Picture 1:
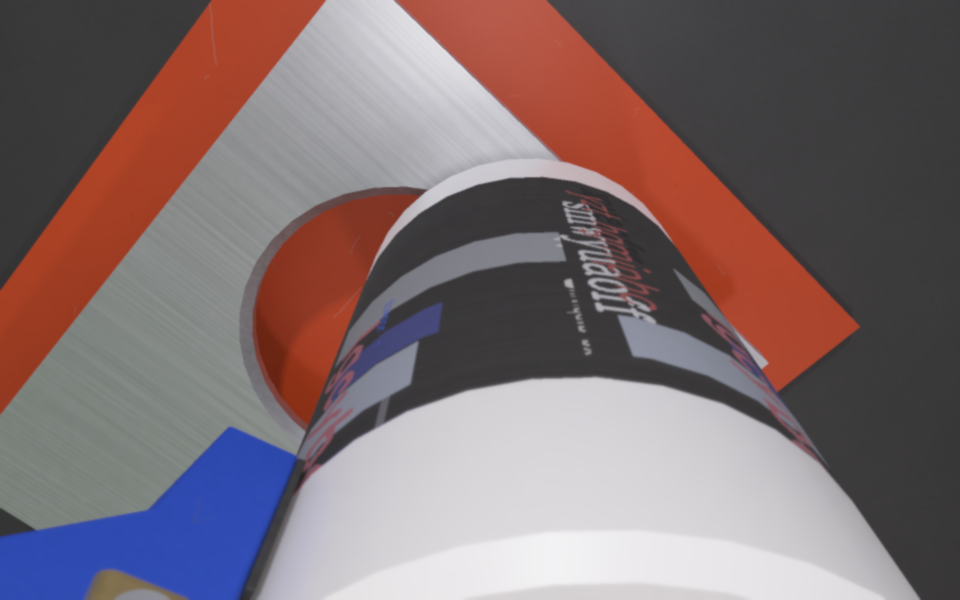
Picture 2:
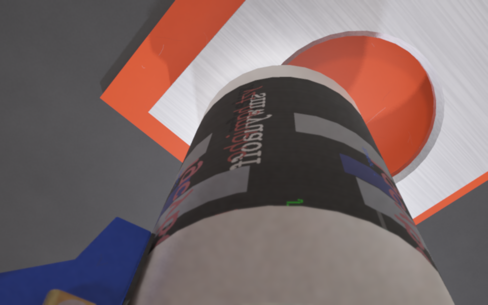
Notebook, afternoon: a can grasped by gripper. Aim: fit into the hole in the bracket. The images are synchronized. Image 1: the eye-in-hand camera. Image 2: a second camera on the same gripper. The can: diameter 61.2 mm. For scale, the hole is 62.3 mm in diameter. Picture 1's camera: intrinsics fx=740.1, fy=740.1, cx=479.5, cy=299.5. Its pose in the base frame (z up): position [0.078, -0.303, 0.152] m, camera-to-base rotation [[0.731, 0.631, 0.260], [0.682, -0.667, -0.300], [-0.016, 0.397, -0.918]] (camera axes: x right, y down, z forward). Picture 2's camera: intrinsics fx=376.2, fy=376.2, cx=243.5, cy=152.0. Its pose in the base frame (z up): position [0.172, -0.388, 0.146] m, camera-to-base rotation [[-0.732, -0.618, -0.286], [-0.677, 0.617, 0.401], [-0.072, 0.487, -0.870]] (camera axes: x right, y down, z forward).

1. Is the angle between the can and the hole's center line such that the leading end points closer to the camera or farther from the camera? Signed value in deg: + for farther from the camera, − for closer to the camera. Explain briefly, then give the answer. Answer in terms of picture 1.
If it were straight, the can would be seen about 24° from end-on
It's seen about 25° from end-on
Its back end leans 25 - 24 = 1° farther from the camera, so its leading end points closer to the camera
Answer: -1

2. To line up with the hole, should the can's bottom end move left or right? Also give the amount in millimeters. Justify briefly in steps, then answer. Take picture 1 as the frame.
Leading end at (524, 311), hole at (404, 347)
Gap along the axis ≈ 0.4 mm
Pushed straight in, it lands at (524, 310)
Its miss has a component of 116.4 px right
Scale that way ≈ 5.03 px/mm
Offset = 116.4 / 5.03 = 23.1 mm
Answer: left, 23.1 mm

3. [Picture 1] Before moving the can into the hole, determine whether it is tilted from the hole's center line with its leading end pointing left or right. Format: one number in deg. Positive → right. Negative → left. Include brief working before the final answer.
Leading end at (524, 311)
50 mm back along its center line: (541, 466)
If it were straight, that would be at (538, 464)
The difference has a component of 2.5 px right
At about 7.45 px/mm, that's 2.5 / 7.45 = 0.3 mm
Its back end leans asin(0.3 / 50) = 0° that way
Answer: 0

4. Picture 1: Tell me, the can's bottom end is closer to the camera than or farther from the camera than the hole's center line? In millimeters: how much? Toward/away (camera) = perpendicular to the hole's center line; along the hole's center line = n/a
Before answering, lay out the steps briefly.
Picture 1: leading end at (524, 311), hole at (404, 347)
Picture 2: leading end at (280, 143), hole at (347, 124)
Let g be the gap along the axis, d the offset away from picture 1's camera, and s the offset to the right in picture 1
s ≈ 23.1 mm
In picture 1 it looks -12.2 mm out along the axis: 0.47 g + 0.87 d - 0.15 s = -12.2
In picture 2 it looks -2.5 mm out along the axis: 0.45 g - 0.76 d - 0.46 s = -2.5
Solving: g = 0.6 mm, d = -10.4 mm
Answer: closer, 10.4 mm
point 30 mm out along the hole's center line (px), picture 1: (384, 430)
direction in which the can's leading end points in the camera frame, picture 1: [0.01, -0.40, 0.92]
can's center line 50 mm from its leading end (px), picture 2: (281, 231)
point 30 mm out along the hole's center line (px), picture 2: (364, 167)
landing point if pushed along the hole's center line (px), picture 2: (280, 143)
